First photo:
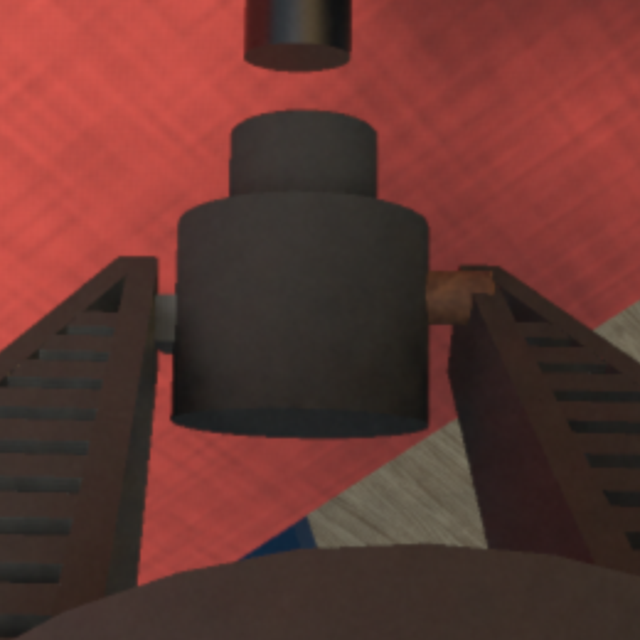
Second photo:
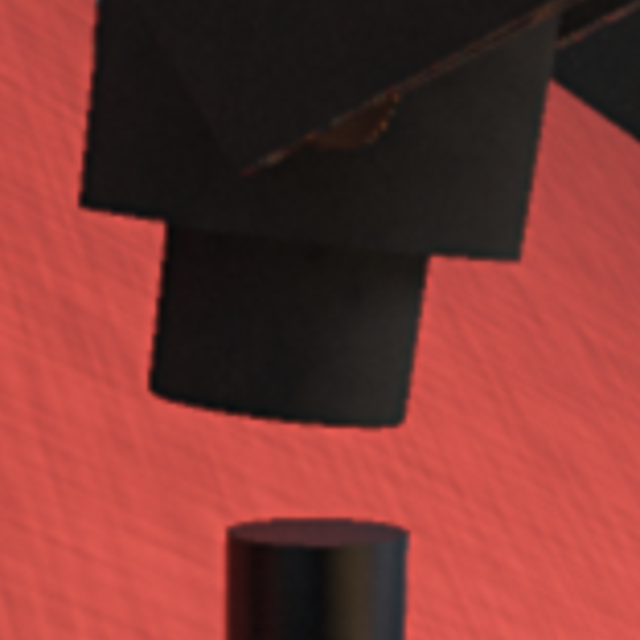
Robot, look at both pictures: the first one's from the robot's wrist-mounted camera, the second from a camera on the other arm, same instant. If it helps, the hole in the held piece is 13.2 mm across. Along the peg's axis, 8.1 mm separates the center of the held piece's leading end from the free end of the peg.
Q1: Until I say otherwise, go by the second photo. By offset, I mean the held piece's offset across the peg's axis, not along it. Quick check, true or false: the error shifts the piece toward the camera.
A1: True
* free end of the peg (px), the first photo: (297, 58)
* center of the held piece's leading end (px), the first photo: (304, 134)
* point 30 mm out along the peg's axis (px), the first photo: (291, 322)
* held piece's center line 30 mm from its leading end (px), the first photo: (299, 393)
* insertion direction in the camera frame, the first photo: [0.02, -0.99, 0.10]
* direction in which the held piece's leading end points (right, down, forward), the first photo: [0.03, -0.98, 0.22]
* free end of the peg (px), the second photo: (317, 530)
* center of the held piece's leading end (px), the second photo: (275, 408)
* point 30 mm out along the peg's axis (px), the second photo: (325, 54)
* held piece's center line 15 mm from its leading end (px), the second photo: (307, 169)
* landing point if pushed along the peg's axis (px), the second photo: (274, 532)
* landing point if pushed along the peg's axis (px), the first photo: (305, 64)

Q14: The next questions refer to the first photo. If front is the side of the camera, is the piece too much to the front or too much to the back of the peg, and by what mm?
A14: Too much to the back, 2.8 mm.
